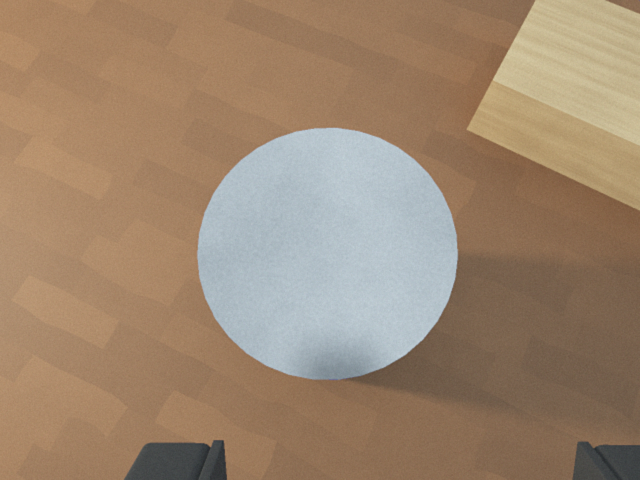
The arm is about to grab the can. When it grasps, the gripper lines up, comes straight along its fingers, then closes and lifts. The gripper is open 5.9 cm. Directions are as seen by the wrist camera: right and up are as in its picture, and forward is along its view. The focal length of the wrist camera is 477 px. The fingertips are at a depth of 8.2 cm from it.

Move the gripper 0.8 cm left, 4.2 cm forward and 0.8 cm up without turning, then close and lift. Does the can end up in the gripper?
No.
